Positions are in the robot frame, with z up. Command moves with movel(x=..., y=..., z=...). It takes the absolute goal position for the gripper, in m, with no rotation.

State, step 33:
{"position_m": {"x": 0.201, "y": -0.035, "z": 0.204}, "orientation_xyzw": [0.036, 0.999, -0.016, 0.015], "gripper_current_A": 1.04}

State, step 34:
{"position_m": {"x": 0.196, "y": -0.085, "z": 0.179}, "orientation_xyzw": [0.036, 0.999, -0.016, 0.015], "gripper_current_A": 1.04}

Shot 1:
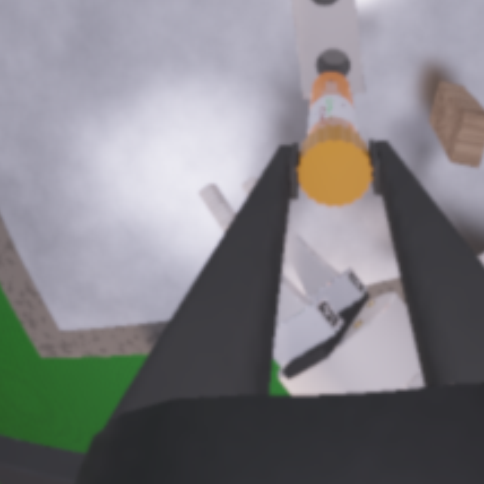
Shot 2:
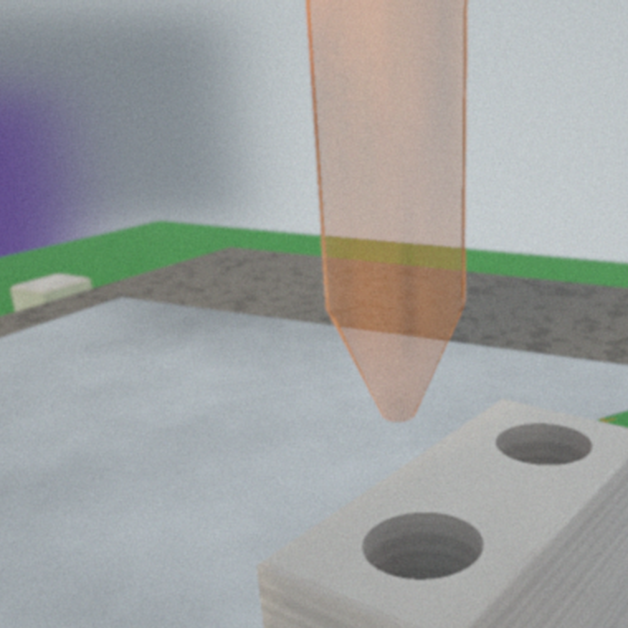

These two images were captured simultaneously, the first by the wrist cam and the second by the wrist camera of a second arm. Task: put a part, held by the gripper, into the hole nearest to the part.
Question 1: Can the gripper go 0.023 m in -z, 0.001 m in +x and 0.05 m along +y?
movel(x=0.197, y=-0.035, z=0.156)

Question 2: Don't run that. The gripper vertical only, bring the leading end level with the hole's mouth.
movel(x=0.196, y=-0.085, z=0.155)

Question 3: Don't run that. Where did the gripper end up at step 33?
{"x": 0.201, "y": -0.035, "z": 0.204}
